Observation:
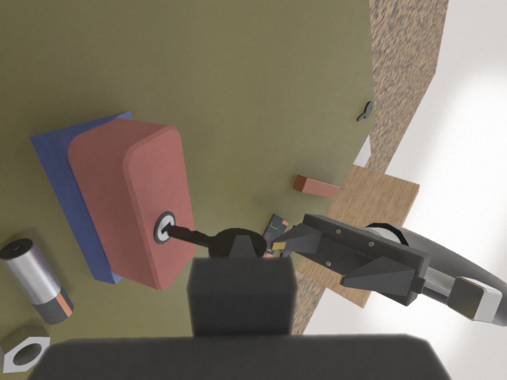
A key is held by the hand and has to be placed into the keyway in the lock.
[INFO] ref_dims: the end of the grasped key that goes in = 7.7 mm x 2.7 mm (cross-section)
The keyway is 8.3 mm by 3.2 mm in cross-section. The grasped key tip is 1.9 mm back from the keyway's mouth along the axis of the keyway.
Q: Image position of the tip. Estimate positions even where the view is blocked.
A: [167, 228]
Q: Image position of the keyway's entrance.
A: [166, 227]
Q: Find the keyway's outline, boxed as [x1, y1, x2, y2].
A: [160, 221, 171, 235]
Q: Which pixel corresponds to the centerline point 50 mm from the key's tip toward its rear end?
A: [257, 254]
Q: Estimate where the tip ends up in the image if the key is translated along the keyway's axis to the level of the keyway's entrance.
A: [164, 227]
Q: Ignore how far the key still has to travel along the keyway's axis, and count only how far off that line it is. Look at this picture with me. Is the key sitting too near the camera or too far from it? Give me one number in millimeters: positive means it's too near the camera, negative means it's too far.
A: +1.9 mm
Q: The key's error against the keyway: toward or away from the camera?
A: Toward
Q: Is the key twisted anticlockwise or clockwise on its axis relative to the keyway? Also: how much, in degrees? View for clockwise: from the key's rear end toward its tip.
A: Hard to tell from this view: somewhere between 29° clockwise and 0°. I'd look again from closer, or from another side.
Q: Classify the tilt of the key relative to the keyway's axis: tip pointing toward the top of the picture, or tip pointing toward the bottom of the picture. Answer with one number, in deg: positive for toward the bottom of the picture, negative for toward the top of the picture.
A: 0
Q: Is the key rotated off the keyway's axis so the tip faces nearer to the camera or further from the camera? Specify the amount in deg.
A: Nearer, 1°
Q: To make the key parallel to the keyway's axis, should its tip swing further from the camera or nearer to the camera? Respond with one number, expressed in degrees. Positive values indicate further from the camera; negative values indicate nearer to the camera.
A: 1
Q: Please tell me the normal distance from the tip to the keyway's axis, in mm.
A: 1.9 mm
